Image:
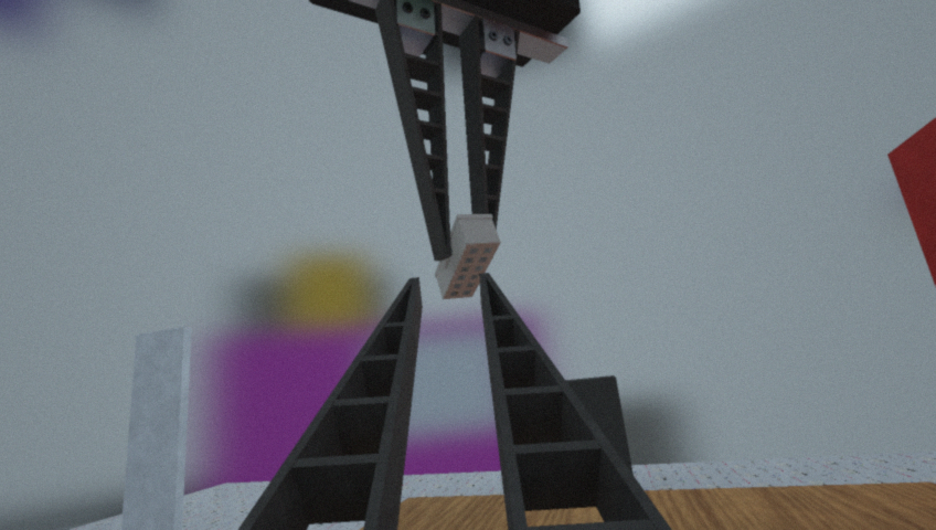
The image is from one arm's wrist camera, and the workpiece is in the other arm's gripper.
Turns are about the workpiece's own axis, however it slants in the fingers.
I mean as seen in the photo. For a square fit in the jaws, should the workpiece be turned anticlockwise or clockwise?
clockwise
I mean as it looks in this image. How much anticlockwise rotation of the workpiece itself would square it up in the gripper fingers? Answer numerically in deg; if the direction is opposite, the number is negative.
-8
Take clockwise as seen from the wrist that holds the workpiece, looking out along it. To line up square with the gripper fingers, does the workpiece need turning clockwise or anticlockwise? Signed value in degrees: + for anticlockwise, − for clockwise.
8
